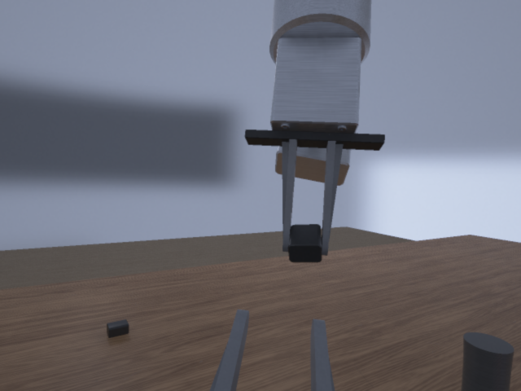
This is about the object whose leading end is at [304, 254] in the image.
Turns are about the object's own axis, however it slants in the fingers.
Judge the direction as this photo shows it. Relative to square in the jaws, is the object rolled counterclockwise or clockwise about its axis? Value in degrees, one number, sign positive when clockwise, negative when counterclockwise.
-7
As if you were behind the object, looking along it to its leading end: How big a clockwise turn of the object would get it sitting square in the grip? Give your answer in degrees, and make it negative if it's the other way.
-7
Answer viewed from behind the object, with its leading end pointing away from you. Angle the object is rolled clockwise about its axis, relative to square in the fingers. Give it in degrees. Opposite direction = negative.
7
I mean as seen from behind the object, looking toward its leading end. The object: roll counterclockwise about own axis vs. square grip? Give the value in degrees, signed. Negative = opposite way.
-7
